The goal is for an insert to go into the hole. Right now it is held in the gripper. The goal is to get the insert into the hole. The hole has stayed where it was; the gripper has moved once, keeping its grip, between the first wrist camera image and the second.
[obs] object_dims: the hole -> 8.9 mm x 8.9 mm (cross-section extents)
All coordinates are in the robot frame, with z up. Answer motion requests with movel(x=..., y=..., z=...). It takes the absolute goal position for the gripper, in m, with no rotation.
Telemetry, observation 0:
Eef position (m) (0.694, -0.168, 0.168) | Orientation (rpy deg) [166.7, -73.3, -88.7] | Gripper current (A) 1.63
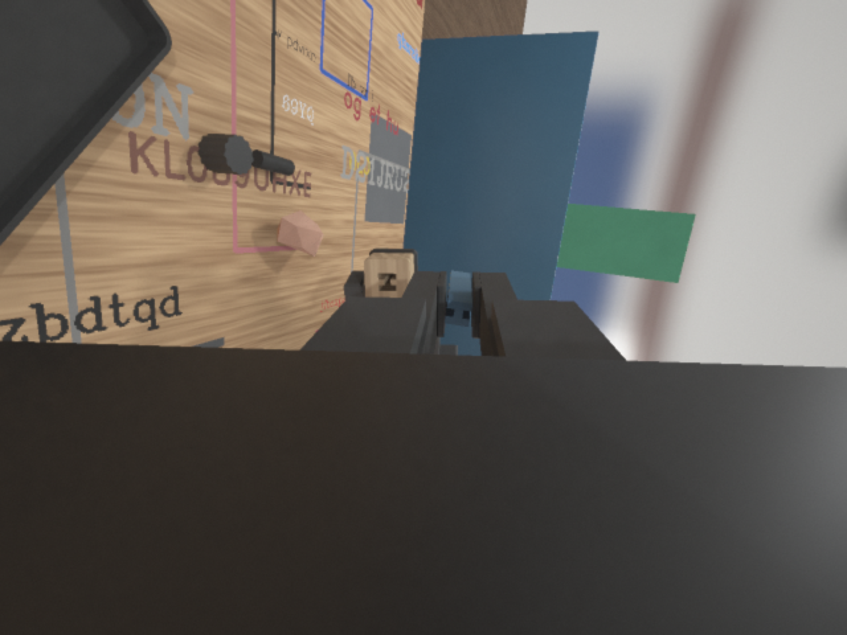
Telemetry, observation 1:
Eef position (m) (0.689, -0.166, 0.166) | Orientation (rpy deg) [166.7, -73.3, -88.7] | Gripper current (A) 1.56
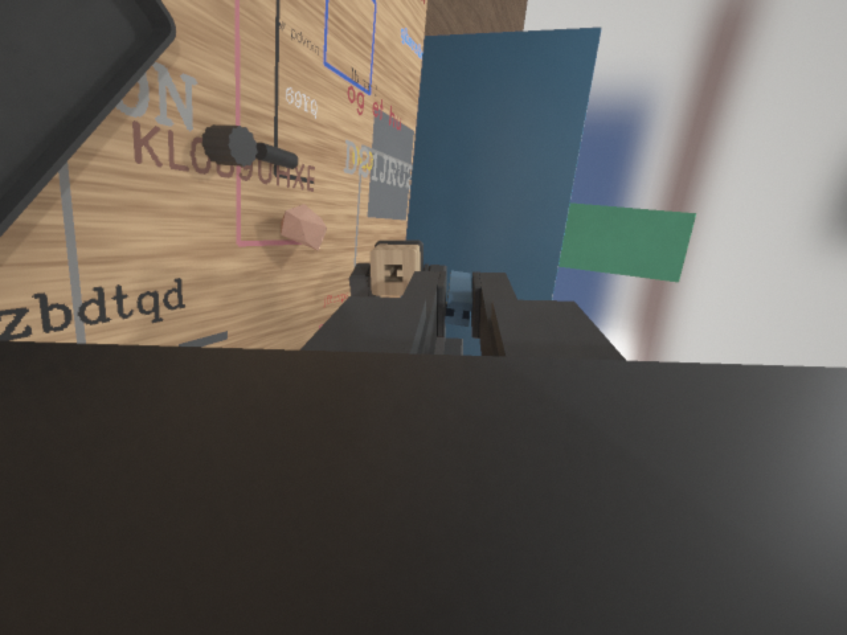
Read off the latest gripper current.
1.56 A
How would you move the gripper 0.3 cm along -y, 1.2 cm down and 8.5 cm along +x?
movel(x=0.774, y=-0.169, z=0.154)
